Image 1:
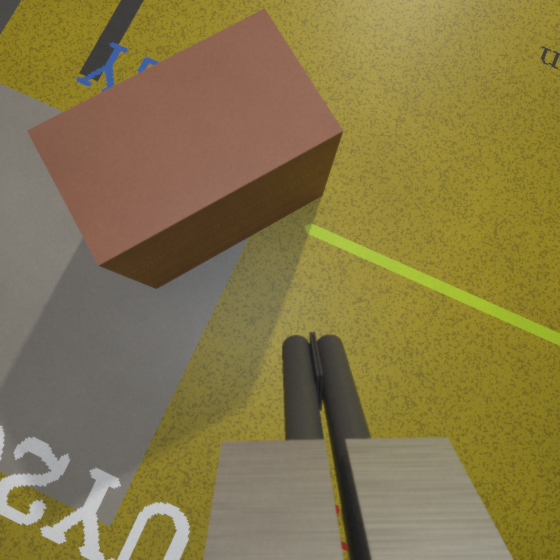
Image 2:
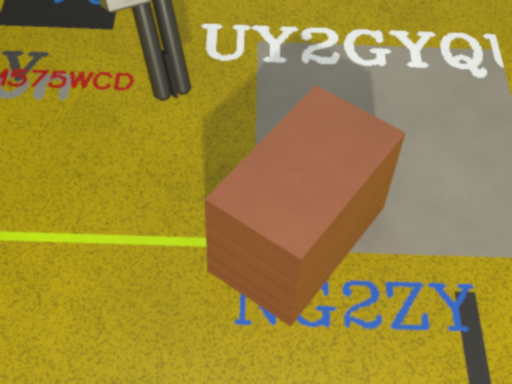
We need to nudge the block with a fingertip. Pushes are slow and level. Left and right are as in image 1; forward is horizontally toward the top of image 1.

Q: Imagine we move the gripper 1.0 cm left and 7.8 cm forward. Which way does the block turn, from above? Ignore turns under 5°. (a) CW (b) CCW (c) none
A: b

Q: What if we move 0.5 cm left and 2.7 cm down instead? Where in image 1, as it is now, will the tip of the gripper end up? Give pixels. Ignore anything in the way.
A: (291, 345)

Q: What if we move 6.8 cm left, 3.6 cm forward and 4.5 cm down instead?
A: (131, 254)
